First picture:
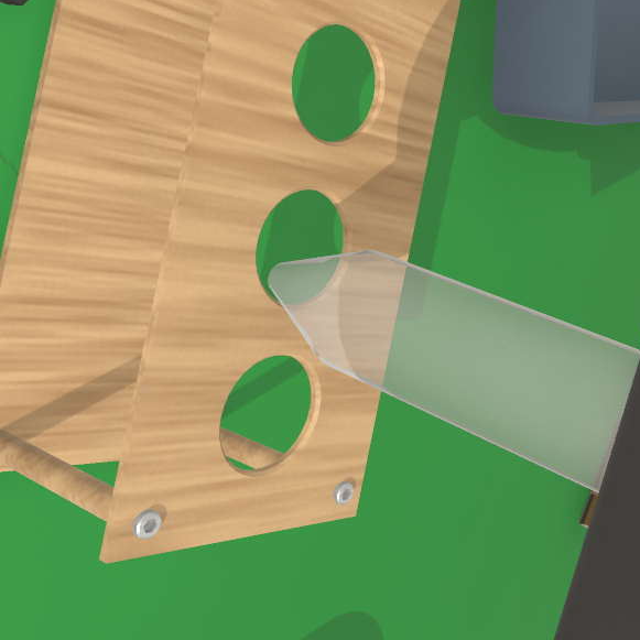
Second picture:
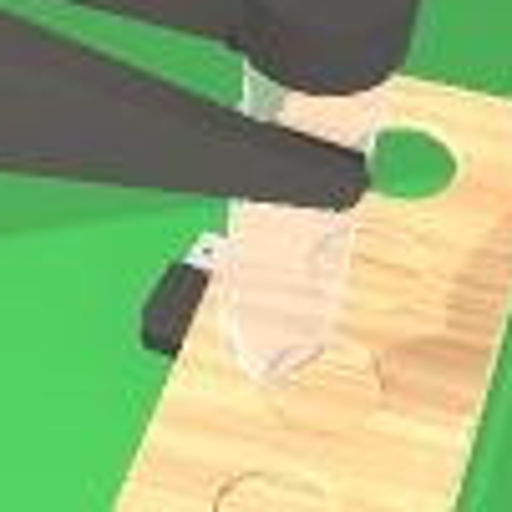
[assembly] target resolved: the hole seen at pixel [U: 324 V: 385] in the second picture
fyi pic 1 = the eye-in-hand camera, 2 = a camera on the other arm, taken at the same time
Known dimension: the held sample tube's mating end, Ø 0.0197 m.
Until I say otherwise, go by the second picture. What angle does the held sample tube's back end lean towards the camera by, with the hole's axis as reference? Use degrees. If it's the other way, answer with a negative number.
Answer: +7

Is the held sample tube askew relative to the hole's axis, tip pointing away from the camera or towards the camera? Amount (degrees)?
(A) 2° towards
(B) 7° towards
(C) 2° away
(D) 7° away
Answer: D

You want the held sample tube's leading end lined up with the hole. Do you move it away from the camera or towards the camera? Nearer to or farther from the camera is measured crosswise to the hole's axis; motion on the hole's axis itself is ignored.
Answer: Away

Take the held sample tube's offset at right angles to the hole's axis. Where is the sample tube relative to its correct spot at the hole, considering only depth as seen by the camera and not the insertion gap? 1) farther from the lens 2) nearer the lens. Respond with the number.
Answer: 2

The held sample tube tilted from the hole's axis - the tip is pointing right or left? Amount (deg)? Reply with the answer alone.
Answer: Left, 3°

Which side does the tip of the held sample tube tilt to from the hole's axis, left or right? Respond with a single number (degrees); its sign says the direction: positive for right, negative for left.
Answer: -3

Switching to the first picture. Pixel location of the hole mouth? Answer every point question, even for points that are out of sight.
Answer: x=306, y=248

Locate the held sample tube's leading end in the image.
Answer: x=279, y=276

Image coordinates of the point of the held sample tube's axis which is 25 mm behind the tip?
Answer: x=391, y=323

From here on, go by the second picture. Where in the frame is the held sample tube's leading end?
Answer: x=267, y=375

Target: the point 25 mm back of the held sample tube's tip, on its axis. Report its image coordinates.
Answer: x=280, y=298

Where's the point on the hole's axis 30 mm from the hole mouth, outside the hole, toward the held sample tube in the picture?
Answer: x=337, y=275

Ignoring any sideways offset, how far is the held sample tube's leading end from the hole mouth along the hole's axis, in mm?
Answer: 5 mm

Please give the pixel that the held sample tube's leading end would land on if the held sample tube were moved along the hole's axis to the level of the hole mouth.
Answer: x=266, y=392

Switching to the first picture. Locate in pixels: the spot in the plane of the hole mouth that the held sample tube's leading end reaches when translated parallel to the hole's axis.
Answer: x=259, y=271
